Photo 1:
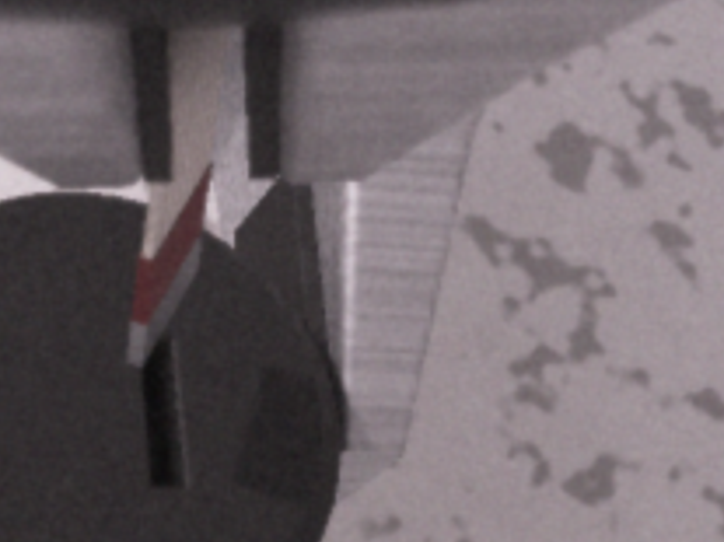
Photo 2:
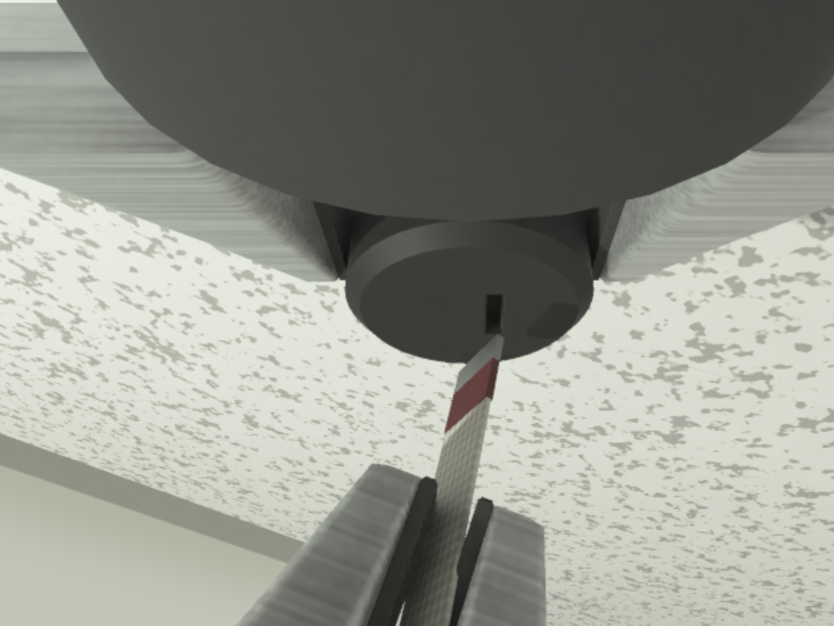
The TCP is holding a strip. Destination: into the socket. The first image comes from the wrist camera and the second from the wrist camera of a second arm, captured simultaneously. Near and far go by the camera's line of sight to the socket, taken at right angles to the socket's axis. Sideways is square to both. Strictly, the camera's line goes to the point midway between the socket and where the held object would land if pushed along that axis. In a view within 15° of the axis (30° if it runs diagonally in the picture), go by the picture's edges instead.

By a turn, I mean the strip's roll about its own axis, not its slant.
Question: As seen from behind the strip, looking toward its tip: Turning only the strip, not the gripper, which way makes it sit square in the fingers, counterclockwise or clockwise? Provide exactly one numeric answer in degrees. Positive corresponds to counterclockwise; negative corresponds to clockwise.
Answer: 23
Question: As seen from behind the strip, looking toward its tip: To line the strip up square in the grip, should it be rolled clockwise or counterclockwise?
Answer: Counterclockwise
